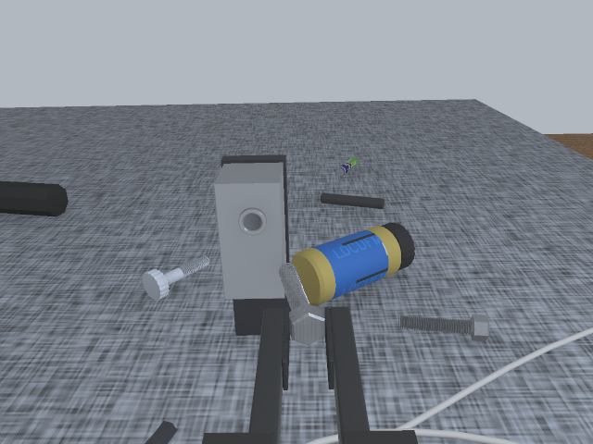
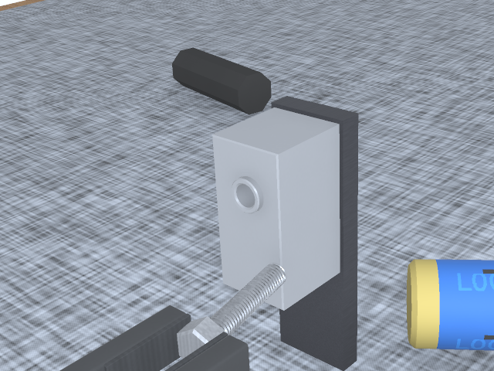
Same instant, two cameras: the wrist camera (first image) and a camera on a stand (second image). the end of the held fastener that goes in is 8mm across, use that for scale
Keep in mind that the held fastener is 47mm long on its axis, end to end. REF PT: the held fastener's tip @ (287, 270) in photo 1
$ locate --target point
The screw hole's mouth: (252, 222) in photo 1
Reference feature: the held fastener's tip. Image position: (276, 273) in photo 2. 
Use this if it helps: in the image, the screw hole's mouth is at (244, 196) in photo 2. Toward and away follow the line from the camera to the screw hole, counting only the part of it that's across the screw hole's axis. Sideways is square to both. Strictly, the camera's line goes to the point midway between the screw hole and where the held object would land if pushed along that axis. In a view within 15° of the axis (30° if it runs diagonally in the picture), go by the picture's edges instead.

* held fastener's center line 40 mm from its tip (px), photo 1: (304, 319)
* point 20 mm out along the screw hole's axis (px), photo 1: (247, 242)
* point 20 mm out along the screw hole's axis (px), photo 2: (200, 219)
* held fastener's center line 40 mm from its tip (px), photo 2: (208, 337)
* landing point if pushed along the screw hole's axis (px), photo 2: (280, 270)
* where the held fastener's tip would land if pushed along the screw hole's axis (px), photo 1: (287, 268)
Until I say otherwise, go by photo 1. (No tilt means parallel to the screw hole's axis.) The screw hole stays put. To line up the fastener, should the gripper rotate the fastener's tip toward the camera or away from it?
Rotate the tip 2° toward the camera.
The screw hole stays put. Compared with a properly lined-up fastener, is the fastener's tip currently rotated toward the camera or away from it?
The tip is rotated 2° away from the camera.
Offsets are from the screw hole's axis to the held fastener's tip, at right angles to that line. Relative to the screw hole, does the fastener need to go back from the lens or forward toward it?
Forward toward the lens, 19.9 mm.
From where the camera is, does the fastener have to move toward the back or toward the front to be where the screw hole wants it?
front
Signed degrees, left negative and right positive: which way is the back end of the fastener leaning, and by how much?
+11°
